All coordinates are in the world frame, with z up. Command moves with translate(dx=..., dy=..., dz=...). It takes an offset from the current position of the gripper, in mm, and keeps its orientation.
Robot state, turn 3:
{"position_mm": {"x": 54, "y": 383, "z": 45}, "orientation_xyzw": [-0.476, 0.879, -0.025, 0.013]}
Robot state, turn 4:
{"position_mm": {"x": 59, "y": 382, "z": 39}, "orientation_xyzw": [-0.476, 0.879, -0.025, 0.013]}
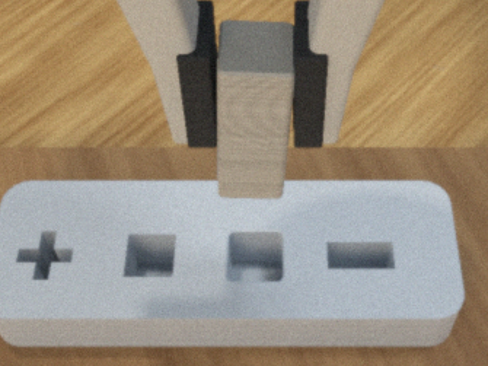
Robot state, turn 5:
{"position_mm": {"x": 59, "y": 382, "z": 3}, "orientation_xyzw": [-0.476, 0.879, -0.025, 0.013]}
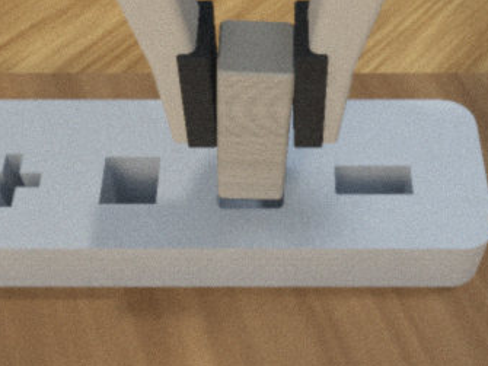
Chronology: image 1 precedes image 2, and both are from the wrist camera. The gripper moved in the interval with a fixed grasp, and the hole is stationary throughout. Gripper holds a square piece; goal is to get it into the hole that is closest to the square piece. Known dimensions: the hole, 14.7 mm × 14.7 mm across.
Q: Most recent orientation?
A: [-0.476, 0.879, -0.025, 0.013]
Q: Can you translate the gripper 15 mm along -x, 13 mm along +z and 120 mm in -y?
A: translate(dx=-15, dy=-120, dz=13)
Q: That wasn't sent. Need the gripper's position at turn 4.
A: {"x": 59, "y": 382, "z": 39}
